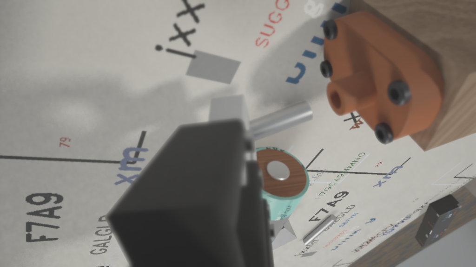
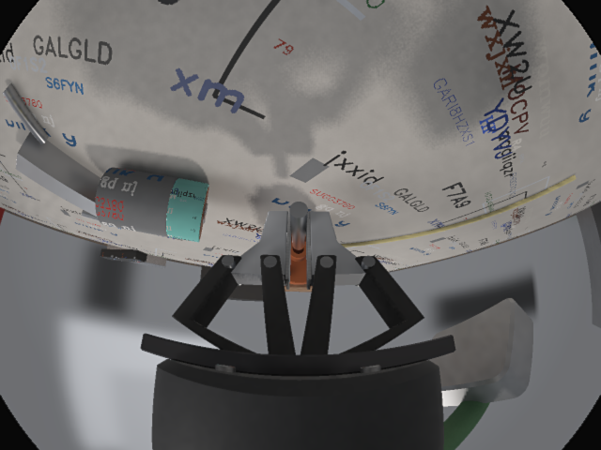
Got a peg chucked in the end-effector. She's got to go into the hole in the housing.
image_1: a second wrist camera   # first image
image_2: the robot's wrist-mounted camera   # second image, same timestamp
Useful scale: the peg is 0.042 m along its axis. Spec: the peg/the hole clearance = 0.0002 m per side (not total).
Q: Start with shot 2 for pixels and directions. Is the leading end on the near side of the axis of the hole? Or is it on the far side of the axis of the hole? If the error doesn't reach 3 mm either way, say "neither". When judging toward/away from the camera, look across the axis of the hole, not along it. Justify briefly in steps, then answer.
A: Shot 2: leading end at [298, 244], hole at [298, 248]
Shot 1: leading end at [308, 110], hole at [335, 99]
Let g be the gap along the axis, d the offset away from shot 2's camera, and s the offset to the right in shot 2
s ≈ -0.2 mm
In shot 2 it looks 2.1 mm out along the axis: 0.27 g + 0.96 d = 2.1
In shot 1 it looks 8.9 mm out along the axis: 0.91 g + 0.23 d - 0.34 s = 8.9
Solving: g = 9.9 mm, d = -0.6 mm
=> neither
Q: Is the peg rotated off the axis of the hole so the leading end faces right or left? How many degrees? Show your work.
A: Leading end at [298, 244]
30 mm back along its center line: [298, 223]
If it were straight, that would be at [301, 223]
The difference has a component of 2.4 px left
At about 2.49 px/mm, that's 2.4 / 2.49 = 1.0 mm
Its rear end leans asin(1.0 / 30) = 2° that way, so its leading end points right
=> Right, 2°
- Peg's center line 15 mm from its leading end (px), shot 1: [264, 126]
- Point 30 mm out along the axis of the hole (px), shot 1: [248, 128]
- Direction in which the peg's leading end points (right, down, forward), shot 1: [0.94, -0.35, 0.06]
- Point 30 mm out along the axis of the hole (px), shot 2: [300, 230]
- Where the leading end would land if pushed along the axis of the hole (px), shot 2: [297, 249]
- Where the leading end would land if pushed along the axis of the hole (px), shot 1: [336, 100]
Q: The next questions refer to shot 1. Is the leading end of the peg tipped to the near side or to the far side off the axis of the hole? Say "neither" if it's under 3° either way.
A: neither
